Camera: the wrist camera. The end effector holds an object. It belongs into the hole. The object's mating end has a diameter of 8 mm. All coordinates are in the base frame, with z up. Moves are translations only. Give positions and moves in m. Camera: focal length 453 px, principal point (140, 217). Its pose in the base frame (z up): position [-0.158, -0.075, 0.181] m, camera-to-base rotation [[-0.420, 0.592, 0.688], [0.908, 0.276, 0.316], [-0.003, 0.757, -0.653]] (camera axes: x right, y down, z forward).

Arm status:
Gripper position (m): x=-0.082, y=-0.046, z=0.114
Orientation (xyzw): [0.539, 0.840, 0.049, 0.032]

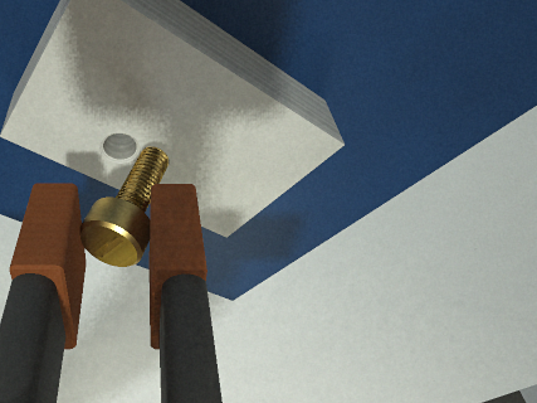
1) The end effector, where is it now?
x=-0.082, y=-0.046, z=0.114

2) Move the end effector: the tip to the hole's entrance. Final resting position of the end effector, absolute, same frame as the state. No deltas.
x=-0.076, y=-0.054, z=0.108
